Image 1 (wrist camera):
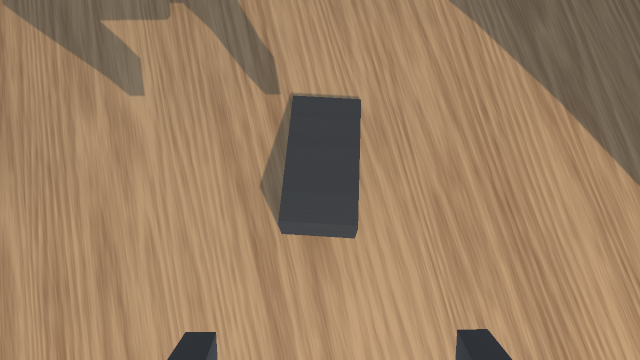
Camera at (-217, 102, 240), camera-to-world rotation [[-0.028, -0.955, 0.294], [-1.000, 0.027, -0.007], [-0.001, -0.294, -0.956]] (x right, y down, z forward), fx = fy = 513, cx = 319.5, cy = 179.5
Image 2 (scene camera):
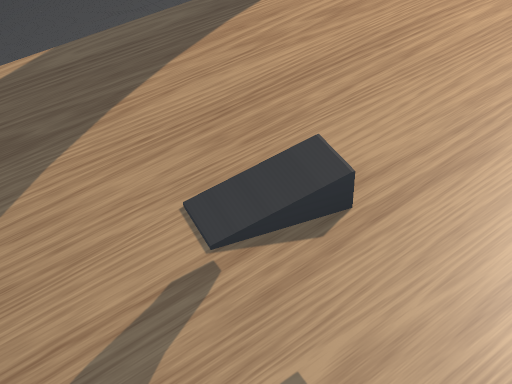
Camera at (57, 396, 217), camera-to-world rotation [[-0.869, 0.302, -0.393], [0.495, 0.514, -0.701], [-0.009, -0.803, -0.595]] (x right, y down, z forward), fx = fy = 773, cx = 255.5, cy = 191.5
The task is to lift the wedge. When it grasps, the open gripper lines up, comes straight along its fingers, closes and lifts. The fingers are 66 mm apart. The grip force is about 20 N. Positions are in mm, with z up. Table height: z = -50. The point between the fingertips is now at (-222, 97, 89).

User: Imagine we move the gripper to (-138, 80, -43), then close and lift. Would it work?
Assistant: No
